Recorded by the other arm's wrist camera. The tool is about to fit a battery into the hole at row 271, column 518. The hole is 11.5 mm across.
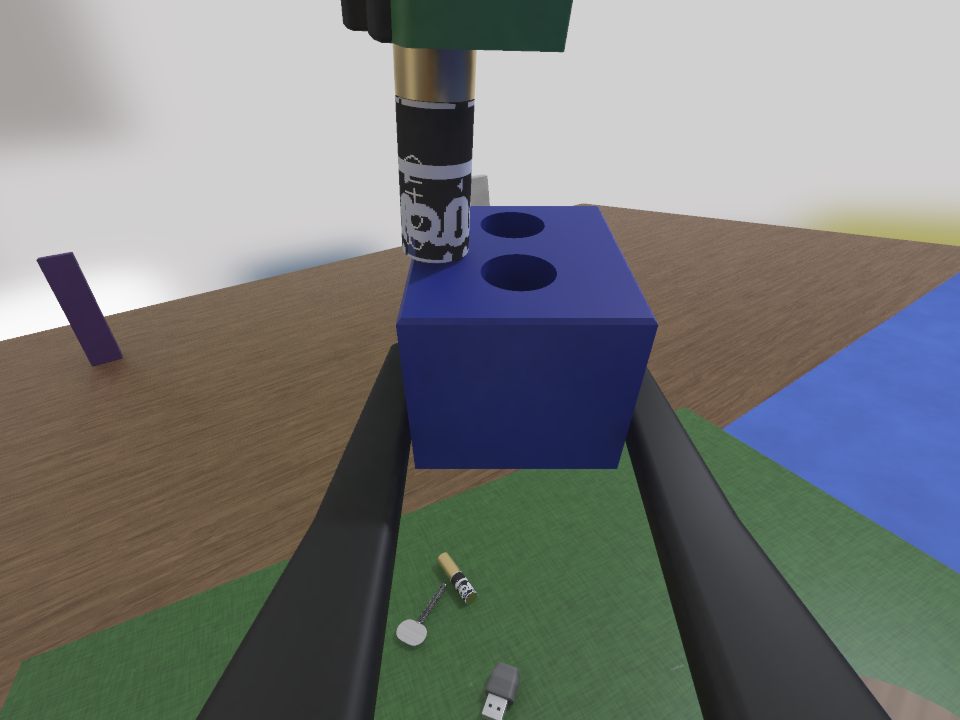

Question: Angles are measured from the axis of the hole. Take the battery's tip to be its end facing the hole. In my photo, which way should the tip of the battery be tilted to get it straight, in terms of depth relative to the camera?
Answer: Away from the camera

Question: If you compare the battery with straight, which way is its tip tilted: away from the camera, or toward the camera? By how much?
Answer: Toward the camera, 2 degrees

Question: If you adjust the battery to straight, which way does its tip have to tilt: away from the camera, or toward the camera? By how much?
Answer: Away from the camera, 2 degrees

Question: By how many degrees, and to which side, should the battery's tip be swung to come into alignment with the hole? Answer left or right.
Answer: 3 degrees, right

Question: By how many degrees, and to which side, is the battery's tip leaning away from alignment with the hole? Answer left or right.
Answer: 3 degrees, left

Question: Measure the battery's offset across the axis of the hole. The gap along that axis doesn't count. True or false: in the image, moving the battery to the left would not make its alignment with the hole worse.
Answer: False

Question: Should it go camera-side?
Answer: Yes.
